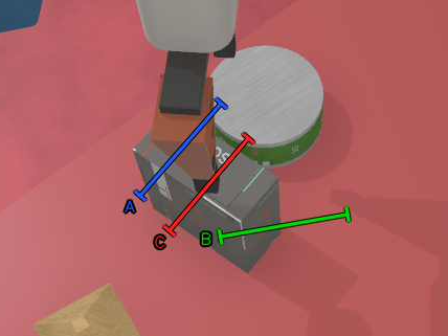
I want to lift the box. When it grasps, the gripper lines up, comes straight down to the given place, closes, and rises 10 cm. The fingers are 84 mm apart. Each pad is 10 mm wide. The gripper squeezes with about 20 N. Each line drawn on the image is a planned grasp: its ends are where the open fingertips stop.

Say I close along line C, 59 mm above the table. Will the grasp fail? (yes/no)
no
